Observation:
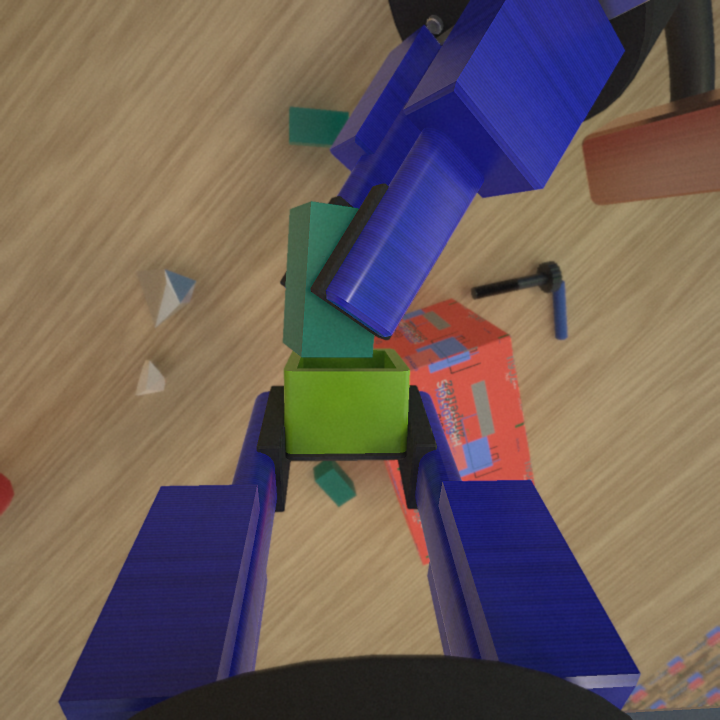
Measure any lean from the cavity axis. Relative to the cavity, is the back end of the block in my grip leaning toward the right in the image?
Yes
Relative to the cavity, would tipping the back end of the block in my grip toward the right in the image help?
No
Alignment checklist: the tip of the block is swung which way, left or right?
left
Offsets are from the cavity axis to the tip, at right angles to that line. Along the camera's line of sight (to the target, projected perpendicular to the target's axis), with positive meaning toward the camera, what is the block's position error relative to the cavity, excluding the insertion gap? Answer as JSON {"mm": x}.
{"mm": 9.0}
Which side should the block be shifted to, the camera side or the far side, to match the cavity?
The far side, 9.0 mm.
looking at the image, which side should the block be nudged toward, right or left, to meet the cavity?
right
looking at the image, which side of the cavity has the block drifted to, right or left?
left
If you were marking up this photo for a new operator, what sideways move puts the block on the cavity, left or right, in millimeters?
Right, 5.6 mm
